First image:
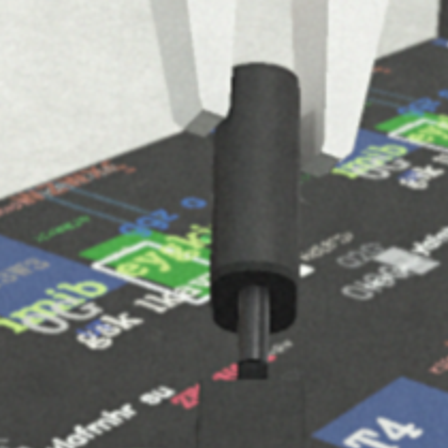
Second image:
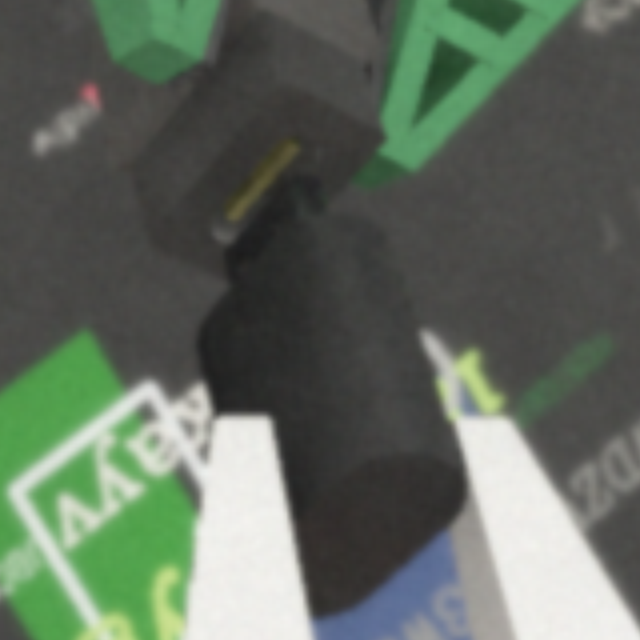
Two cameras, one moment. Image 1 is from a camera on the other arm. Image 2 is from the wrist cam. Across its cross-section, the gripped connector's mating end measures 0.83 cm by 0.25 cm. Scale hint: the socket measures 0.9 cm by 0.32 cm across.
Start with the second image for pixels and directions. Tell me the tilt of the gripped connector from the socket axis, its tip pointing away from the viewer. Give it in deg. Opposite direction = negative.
0.0
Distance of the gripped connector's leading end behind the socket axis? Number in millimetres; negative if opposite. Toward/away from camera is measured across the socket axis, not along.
0.1
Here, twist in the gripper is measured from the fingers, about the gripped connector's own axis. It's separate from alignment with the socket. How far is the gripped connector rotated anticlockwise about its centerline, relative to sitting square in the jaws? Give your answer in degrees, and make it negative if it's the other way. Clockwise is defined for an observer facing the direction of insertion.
-30.7
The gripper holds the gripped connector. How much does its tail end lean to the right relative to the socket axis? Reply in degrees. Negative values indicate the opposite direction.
0.0
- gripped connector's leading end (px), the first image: [252, 381]
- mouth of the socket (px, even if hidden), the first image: [251, 413]
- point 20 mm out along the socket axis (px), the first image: [256, 197]
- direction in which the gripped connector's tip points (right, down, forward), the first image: [-0.01, 0.86, -0.50]
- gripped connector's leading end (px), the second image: [271, 220]
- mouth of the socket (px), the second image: [264, 191]
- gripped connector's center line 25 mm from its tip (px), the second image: [349, 513]
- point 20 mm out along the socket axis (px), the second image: [323, 410]
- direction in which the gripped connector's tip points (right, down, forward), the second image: [-0.03, -0.70, 0.71]
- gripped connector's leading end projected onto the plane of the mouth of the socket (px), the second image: [264, 192]
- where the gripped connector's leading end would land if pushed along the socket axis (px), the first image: [251, 413]
